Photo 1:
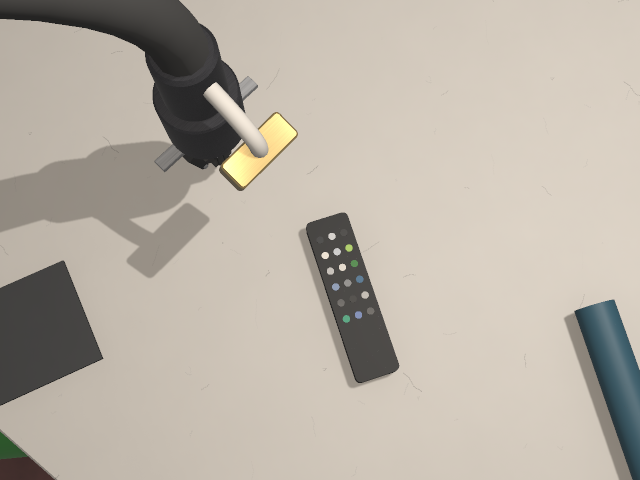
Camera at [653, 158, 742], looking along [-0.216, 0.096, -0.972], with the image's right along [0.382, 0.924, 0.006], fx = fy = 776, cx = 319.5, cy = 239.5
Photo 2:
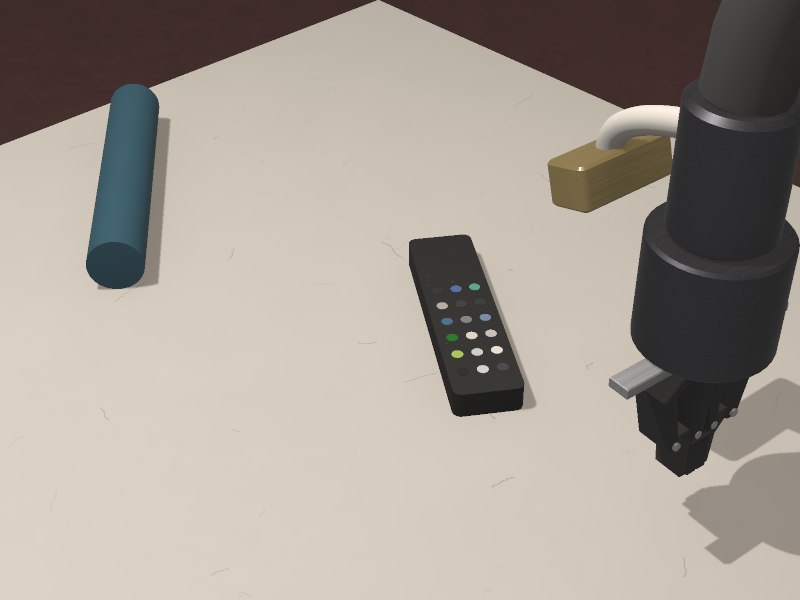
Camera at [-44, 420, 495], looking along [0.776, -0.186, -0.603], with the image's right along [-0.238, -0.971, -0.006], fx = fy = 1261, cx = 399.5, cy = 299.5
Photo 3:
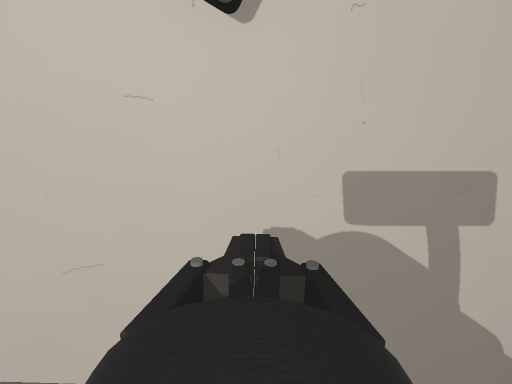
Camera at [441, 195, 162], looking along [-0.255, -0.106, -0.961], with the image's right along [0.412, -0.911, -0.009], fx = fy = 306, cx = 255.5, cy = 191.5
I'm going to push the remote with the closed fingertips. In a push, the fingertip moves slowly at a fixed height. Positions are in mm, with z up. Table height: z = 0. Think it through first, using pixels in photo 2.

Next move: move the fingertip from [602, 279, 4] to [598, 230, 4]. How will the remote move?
Center of mass: [462, 318]
Path: [378, 289] to [453, 281]
Looking along the push, its line passes 45 mm left of the center of mass.
Pushing on the left turns it clockwise.
Answer: It slides, and turns clockwise by about 25° (seen from above).
